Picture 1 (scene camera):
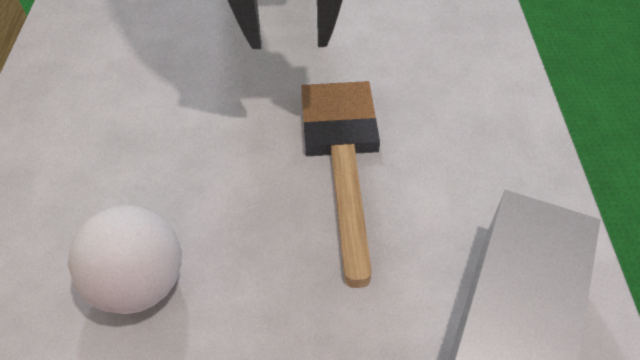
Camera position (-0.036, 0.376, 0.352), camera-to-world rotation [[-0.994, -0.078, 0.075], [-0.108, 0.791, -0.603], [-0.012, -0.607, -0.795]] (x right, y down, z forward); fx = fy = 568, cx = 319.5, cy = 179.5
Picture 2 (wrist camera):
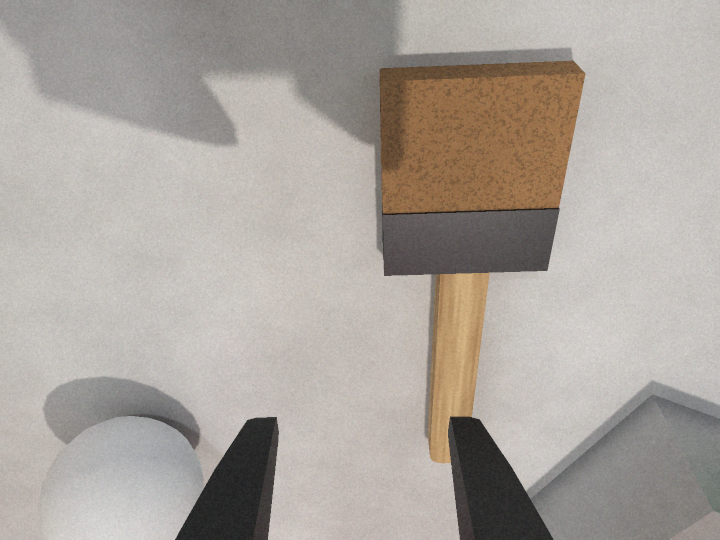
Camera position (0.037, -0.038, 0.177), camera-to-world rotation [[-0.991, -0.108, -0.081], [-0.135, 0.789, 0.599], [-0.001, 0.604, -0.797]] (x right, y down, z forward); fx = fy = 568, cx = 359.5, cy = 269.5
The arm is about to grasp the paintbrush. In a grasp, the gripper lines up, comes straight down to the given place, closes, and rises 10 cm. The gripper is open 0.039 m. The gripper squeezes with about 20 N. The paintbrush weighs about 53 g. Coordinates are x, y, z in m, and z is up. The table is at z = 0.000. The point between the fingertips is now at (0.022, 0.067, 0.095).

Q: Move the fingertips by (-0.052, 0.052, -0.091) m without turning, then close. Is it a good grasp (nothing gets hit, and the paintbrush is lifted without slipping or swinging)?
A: Yes

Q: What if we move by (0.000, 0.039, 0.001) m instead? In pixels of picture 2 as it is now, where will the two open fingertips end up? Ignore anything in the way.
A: (270, 518) and (415, 517)

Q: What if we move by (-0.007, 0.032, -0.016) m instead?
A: (302, 449) and (439, 448)

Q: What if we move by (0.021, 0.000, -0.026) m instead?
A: (207, 337) and (356, 336)

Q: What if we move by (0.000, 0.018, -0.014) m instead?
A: (280, 423) and (427, 423)
